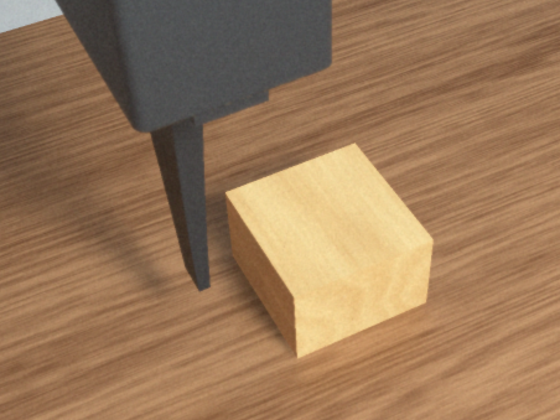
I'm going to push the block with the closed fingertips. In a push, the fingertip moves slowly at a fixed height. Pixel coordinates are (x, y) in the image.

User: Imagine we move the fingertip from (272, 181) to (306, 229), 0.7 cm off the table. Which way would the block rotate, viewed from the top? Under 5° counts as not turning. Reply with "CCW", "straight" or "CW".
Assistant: straight

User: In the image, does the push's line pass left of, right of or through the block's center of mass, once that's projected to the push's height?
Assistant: Through it

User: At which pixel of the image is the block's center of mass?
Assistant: (326, 248)

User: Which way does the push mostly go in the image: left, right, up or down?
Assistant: down
